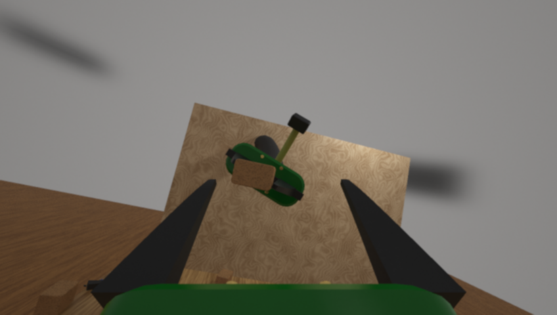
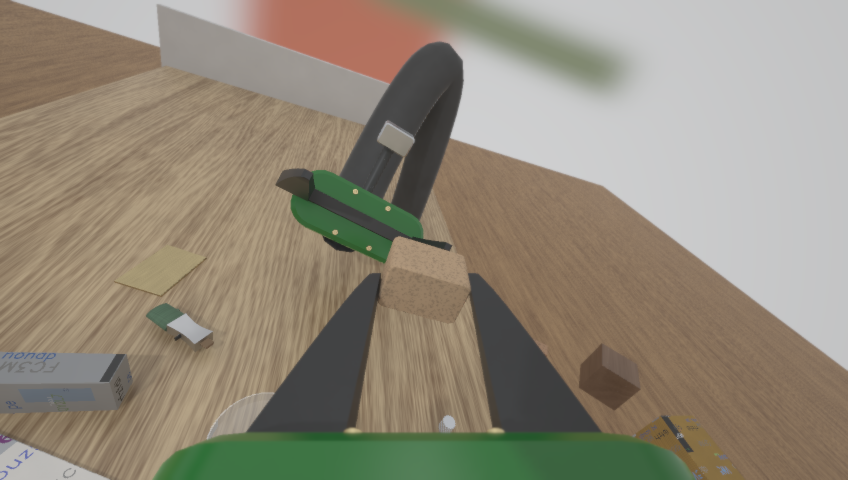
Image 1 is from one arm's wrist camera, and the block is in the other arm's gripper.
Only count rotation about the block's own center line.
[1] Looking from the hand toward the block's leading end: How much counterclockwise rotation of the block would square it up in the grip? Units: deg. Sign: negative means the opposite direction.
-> 19.4
